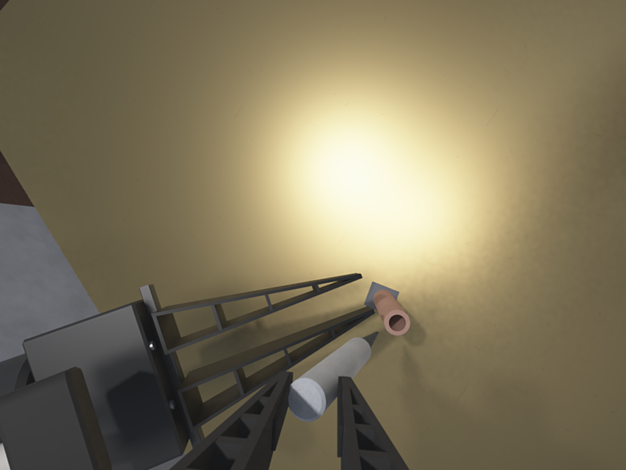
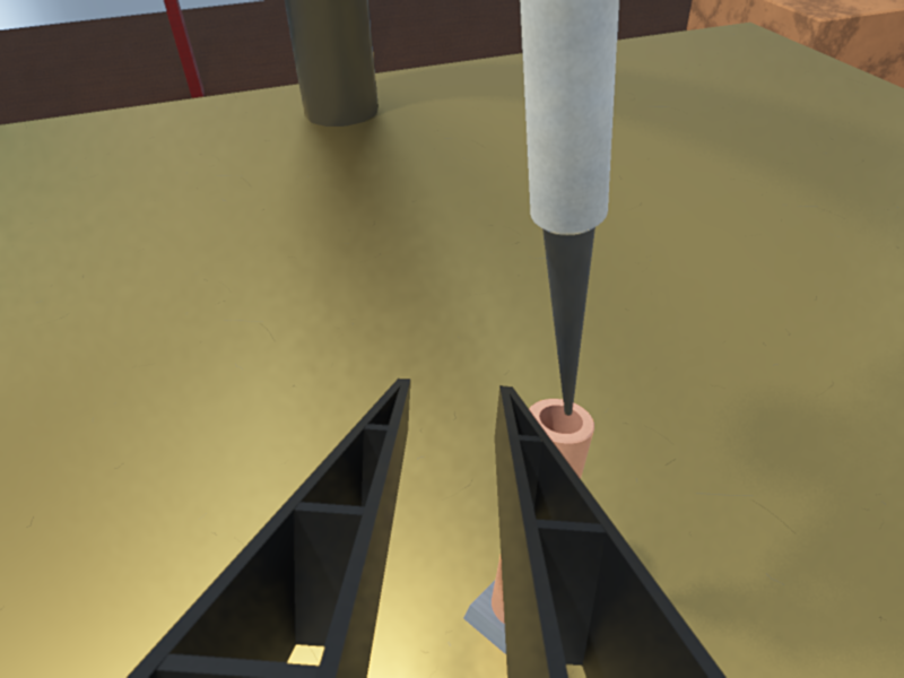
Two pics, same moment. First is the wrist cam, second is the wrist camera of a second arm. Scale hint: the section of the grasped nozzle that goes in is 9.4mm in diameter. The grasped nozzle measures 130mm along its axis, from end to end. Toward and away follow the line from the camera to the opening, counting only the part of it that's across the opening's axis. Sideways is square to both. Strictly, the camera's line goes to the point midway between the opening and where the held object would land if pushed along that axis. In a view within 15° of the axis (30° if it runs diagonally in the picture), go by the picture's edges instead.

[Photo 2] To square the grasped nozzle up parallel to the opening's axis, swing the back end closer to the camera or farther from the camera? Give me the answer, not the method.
farther
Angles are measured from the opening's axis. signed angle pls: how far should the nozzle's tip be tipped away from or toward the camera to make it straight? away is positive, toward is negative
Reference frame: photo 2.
-15°
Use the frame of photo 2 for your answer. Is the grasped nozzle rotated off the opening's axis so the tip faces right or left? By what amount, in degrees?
8° right
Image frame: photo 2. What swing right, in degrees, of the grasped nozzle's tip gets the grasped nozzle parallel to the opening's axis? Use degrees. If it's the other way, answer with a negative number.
-8
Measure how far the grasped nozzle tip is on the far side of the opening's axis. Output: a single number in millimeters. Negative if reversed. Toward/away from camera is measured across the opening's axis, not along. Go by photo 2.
-15.1
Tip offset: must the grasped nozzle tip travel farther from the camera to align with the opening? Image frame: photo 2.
yes
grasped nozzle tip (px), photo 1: [377, 332]
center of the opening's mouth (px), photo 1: [397, 322]
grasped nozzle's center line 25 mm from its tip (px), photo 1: [369, 339]
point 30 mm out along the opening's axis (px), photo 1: [405, 336]
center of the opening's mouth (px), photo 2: [561, 419]
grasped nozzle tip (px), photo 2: [568, 412]
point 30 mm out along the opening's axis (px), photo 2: [583, 322]
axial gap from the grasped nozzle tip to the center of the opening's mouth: 14.5 mm
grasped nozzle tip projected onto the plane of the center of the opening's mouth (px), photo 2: [557, 458]
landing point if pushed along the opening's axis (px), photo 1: [375, 326]
